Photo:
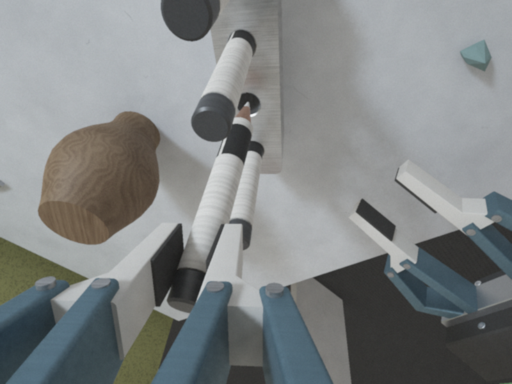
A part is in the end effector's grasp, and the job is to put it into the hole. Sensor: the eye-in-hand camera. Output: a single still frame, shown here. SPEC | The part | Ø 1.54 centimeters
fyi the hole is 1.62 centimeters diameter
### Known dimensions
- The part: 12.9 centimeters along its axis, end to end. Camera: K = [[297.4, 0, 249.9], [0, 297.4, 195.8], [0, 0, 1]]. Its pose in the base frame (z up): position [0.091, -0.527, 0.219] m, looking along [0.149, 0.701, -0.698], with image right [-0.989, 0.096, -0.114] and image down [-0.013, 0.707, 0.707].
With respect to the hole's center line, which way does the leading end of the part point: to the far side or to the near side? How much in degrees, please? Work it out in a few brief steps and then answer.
If it were straight, the part would be seen about 29° from end-on
It's seen about 37° from end-on
Its tail end leans 37 - 29 = 8° to the far side, so its leading end points to the near side
Answer: 8 degrees to the near side

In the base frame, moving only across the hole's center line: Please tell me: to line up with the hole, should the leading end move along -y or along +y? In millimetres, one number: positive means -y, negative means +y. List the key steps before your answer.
Move right ≈ 0.2 mm, along [-0.95, 0.32, 0.00]
Move to the far side ≈ 5.8 mm, along [0.32, 0.95, 0.00]
y: 0.2 × 0.32 + 5.8 × 0.95 = 5.6 mm
Answer: -5.6

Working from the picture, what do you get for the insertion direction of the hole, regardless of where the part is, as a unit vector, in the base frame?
[0.00, 0.00, -1.00]

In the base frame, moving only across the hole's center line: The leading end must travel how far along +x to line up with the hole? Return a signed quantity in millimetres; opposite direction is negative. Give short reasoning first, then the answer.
Move right ≈ 0.2 mm, along [-0.95, 0.32, 0.00]
Move to the far side ≈ 5.8 mm, along [0.32, 0.95, 0.00]
x: 0.2 × -0.95 + 5.8 × 0.32 = 1.7 mm
Answer: 1.7

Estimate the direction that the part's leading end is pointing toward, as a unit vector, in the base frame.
[-0.08, -0.12, -0.99]

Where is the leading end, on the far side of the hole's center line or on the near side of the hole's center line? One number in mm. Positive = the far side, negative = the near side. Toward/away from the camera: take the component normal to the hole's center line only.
-5.8

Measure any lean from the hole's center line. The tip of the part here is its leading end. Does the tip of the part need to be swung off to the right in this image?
No.

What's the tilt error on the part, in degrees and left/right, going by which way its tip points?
2° right

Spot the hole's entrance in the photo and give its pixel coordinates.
[247, 104]

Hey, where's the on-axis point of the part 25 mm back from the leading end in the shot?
[240, 128]

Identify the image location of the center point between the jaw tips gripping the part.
[202, 243]

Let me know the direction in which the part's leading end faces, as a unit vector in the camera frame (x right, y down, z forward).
[0.18, -0.79, 0.59]

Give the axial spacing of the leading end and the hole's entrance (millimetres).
8.4

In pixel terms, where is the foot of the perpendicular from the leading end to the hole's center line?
[246, 111]

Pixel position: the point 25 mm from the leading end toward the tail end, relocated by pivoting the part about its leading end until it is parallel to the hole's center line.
[242, 124]

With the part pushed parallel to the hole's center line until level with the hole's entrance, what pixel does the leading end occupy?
[249, 96]

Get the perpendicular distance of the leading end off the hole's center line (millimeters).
5.8
